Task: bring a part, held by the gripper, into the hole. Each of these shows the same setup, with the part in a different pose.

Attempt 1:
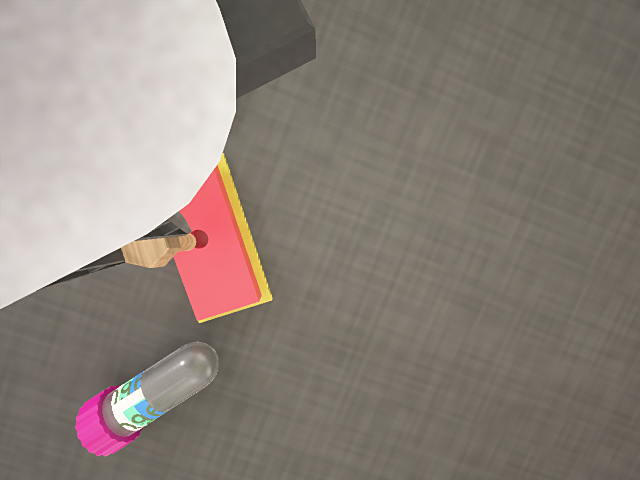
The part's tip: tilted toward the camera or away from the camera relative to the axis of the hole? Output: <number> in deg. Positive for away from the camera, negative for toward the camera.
-1
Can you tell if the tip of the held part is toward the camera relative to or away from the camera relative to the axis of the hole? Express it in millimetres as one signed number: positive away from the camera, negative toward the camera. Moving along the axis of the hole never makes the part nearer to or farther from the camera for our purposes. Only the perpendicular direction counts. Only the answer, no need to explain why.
-2.3
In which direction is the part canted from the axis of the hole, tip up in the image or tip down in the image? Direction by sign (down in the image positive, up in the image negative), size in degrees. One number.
7
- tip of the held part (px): (187, 241)

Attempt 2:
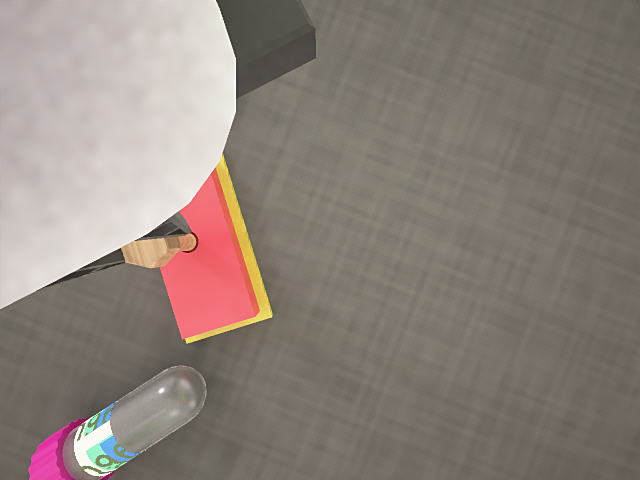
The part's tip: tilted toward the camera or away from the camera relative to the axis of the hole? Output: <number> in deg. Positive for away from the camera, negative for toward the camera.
0
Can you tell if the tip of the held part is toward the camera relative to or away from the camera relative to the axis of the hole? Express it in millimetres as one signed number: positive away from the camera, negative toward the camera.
0.0
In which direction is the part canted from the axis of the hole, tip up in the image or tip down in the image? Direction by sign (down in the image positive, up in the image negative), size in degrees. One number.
0
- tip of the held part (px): (187, 241)

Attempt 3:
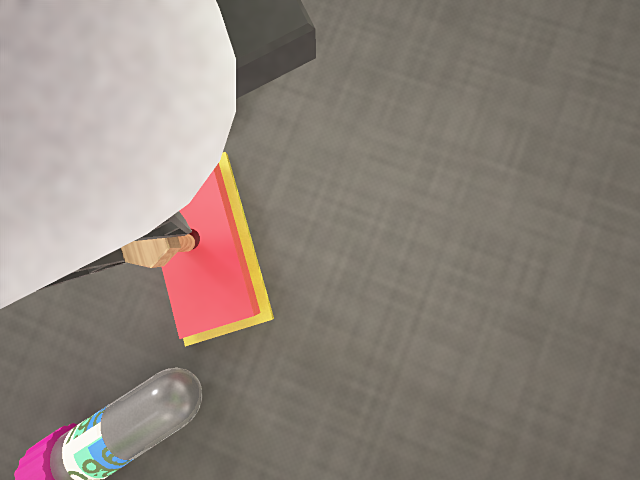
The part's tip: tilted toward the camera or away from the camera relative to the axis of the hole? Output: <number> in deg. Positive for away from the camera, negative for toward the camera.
5
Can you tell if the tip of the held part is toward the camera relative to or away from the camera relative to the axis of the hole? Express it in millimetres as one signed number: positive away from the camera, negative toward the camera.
0.6
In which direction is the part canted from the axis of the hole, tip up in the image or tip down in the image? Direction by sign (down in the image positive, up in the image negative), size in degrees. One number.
-4
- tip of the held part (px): (186, 242)

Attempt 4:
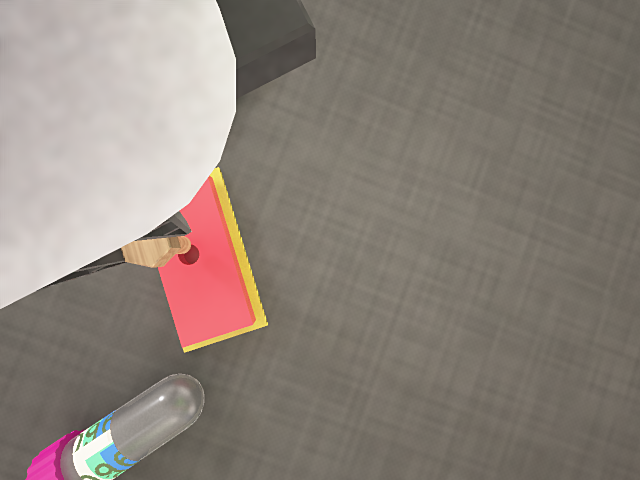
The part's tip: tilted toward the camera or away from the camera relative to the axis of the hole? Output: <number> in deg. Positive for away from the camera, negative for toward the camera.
0
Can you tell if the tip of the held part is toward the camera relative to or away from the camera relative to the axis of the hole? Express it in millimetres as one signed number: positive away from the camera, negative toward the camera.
0.4
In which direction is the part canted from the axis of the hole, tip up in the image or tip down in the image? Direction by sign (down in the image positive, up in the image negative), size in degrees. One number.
0
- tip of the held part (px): (181, 244)
